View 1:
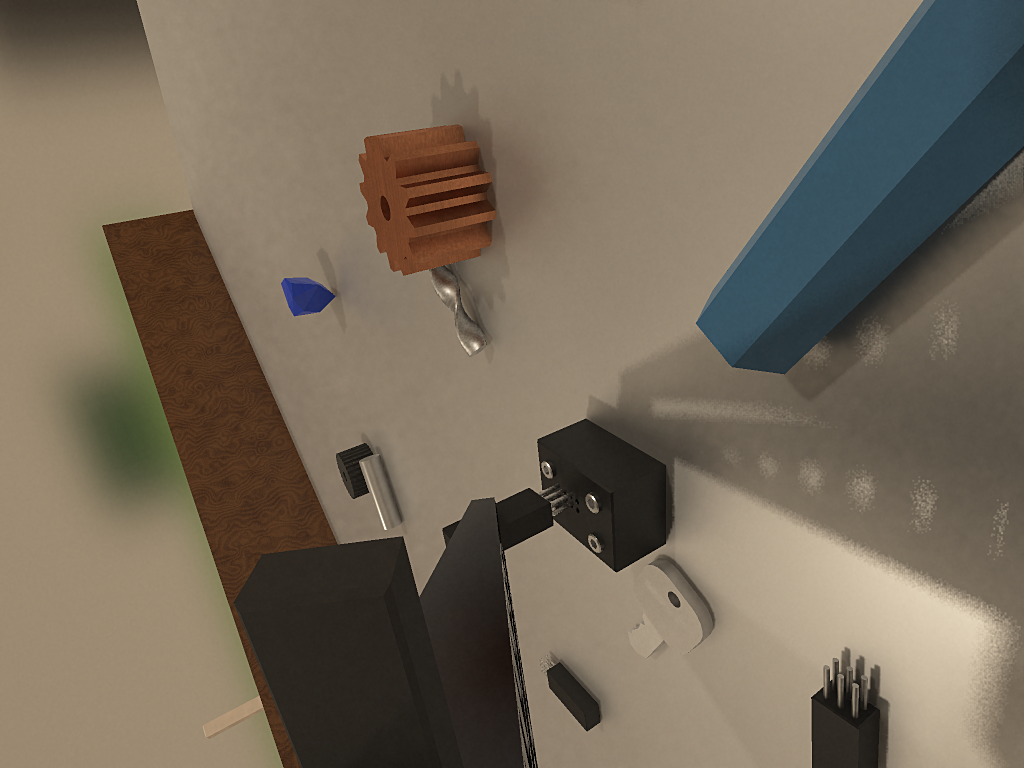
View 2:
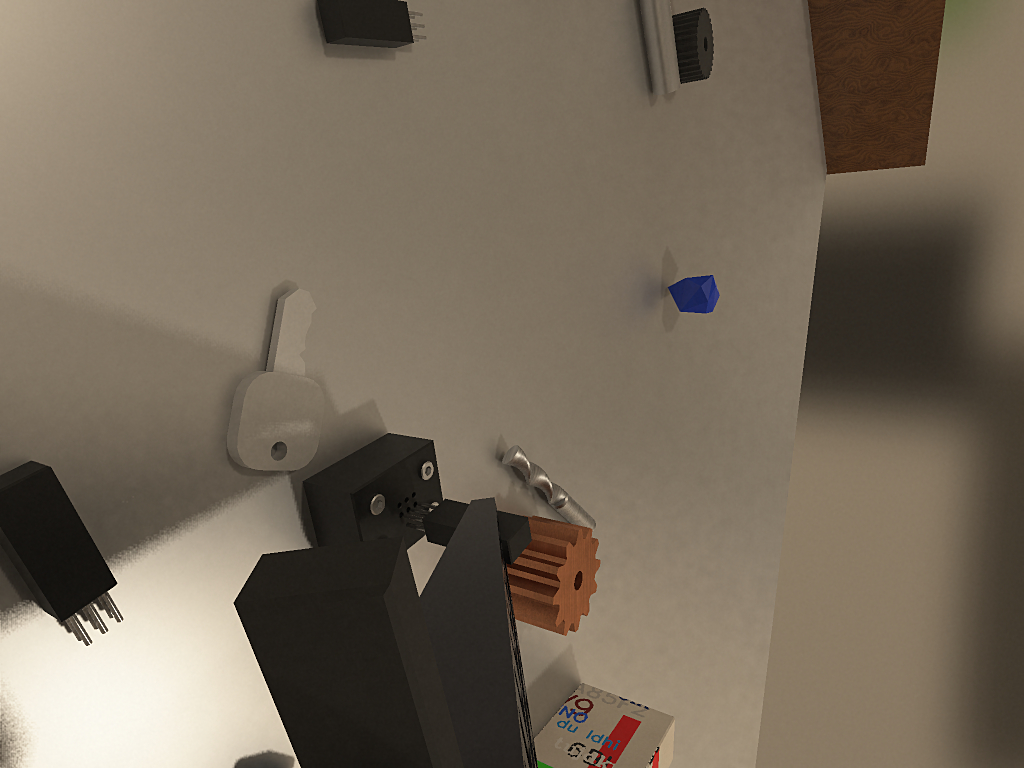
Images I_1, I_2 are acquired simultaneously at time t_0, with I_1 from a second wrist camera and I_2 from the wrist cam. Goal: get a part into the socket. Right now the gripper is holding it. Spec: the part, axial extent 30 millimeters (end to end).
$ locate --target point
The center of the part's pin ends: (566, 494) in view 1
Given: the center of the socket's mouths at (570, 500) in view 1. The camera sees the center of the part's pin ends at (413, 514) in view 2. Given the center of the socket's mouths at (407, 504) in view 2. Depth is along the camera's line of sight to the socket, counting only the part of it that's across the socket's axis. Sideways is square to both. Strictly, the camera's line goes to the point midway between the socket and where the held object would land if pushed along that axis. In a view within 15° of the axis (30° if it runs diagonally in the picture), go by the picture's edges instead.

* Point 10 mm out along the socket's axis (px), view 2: (441, 512)
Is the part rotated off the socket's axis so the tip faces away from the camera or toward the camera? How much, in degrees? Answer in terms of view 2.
0°
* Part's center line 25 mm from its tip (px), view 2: (501, 536)
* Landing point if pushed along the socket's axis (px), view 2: (409, 513)
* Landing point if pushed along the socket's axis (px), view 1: (569, 492)
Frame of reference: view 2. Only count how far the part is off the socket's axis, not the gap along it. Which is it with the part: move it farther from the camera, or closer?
Move it closer to the camera, 1.6 mm.
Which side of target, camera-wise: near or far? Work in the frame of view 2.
Far.
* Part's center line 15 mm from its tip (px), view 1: (511, 520)
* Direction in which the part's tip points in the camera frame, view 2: [-0.85, -0.08, 0.53]
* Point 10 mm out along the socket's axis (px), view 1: (535, 518)
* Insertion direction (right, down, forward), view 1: [0.84, -0.31, 0.44]
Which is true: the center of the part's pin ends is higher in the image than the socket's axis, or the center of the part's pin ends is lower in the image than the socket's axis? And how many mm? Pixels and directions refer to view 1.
Higher, 1.8 mm
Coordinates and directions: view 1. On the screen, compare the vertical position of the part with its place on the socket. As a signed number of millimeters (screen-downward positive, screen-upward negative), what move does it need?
+1.8 mm
